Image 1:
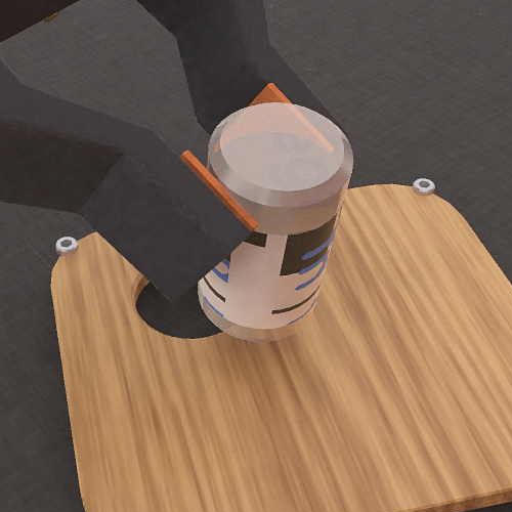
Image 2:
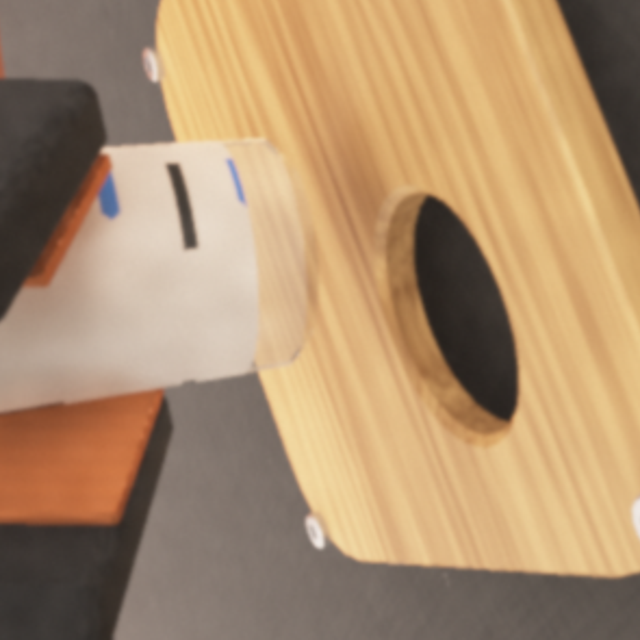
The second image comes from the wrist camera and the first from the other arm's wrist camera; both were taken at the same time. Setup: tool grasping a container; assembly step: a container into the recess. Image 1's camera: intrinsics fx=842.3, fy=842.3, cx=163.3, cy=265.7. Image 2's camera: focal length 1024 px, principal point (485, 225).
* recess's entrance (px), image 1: (191, 292)
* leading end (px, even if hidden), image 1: (255, 296)
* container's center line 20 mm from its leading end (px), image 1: (265, 240)
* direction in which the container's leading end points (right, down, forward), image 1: [-0.01, 0.60, 0.80]
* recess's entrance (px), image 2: (439, 317)
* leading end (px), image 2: (288, 250)
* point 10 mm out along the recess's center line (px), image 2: (357, 347)
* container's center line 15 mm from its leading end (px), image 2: (152, 266)
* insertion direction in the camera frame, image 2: [0.83, -0.26, 0.50]
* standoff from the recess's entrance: 9.3 mm
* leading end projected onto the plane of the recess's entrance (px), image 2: (360, 229)
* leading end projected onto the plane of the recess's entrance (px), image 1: (254, 325)
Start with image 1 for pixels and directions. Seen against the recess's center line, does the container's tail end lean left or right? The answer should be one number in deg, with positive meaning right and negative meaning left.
+4
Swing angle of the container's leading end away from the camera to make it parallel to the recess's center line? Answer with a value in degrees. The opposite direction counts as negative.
-9
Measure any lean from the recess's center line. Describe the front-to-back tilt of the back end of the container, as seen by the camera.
Leaning toward the camera
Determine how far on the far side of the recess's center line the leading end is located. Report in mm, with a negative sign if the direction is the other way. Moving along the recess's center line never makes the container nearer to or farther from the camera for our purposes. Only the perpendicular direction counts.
-10.2
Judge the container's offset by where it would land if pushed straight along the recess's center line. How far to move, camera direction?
10.2 mm away from the camera.
